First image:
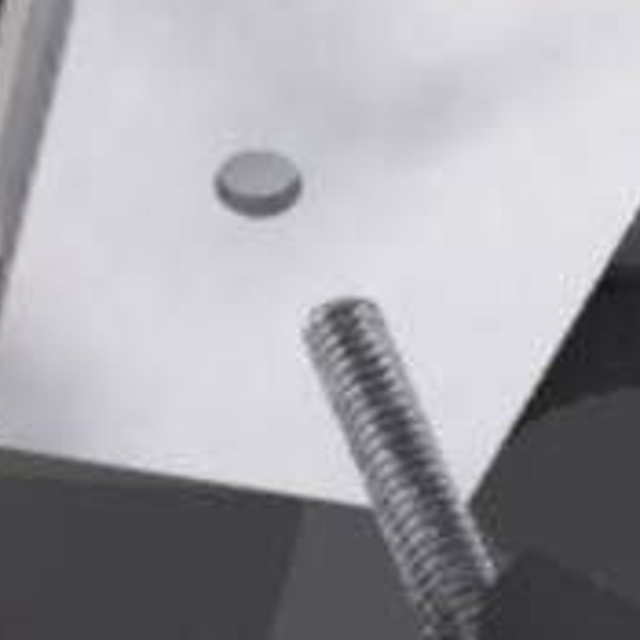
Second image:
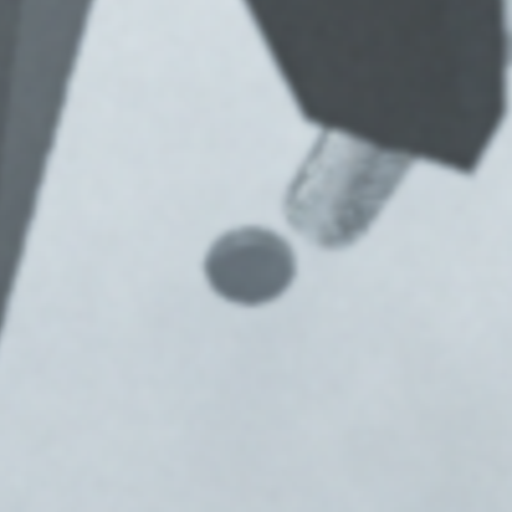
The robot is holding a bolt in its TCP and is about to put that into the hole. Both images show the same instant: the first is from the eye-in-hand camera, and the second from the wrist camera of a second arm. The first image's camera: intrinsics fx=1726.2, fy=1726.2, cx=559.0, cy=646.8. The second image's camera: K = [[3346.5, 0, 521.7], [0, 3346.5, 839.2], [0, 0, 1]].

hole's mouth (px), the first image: x=258, y=184
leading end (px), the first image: x=339, y=319
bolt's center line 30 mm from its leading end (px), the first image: x=455, y=592
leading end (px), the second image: x=326, y=209
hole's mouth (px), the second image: x=250, y=265
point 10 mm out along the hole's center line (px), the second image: x=245, y=203
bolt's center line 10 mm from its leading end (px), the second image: x=358, y=160
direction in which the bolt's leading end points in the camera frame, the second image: [-0.32, 0.23, 0.92]
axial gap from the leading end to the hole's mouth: 14.1 mm
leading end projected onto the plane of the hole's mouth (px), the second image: x=329, y=298
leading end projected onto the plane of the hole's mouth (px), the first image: x=328, y=216

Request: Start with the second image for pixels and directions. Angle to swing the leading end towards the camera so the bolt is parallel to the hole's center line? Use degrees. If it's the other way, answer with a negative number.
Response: 9

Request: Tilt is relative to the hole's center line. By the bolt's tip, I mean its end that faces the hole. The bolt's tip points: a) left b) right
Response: a

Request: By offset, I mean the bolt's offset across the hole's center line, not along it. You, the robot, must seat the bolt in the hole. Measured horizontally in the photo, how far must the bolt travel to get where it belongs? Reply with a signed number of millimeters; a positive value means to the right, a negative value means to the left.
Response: -6.8 mm

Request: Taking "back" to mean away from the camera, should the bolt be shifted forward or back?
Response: back

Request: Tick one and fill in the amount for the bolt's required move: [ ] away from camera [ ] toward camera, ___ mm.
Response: Away from camera, 3.7 mm

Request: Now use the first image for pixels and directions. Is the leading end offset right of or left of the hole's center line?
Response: right

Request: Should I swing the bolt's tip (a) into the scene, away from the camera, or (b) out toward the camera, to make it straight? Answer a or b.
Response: a
